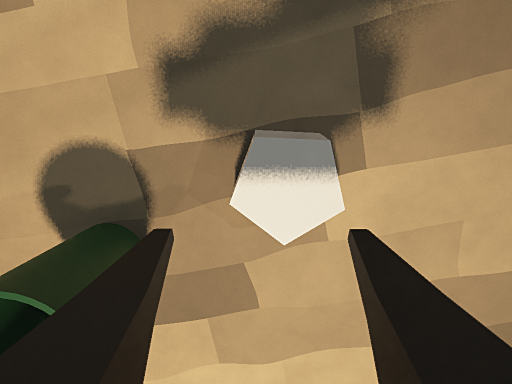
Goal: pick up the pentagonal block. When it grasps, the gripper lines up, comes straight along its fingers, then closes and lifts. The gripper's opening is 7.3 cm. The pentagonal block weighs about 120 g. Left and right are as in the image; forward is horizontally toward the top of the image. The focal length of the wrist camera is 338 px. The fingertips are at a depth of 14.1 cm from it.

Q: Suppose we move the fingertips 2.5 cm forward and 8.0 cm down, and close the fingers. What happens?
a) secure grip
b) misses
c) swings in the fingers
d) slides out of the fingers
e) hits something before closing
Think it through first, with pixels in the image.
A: Open fingertips: (201, 146) and (319, 146)
Their height above the table: 3.0 cm
Way in: a finger hits the pentagonal block at (328, 158).
Answer: e
